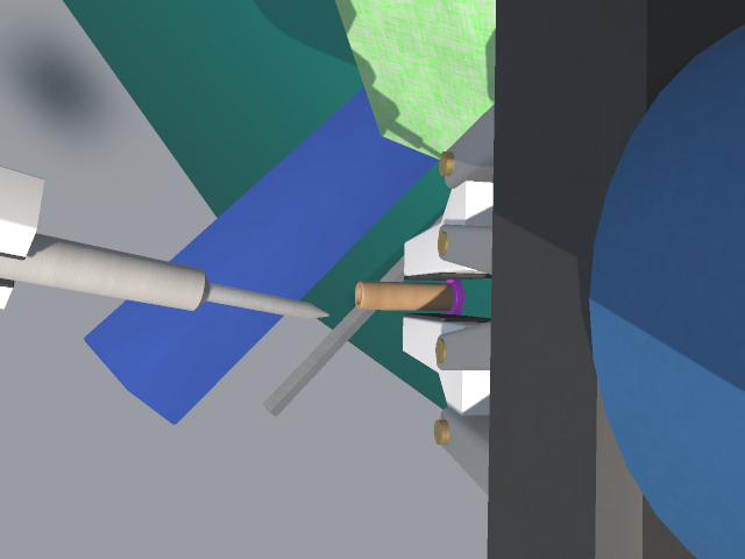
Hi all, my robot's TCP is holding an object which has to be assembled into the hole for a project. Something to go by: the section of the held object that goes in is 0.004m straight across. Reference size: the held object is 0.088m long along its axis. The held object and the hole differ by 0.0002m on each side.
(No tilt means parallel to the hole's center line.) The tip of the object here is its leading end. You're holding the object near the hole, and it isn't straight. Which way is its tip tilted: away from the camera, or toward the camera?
away
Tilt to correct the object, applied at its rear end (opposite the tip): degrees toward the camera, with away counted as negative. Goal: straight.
-18°
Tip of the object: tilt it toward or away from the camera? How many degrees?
Toward, 18°
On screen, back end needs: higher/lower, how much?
Lower, 9°
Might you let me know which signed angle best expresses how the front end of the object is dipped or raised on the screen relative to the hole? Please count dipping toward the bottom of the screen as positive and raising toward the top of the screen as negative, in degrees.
+9°
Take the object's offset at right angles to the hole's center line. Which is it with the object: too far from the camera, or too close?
Too far from the camera, 8.1 mm.
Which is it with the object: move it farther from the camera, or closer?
Move it closer to the camera, 8.1 mm.
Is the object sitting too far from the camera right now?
Yes
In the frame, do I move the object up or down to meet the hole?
up
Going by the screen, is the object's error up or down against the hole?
The error is down on the screen.
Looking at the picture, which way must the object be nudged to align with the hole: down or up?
Up
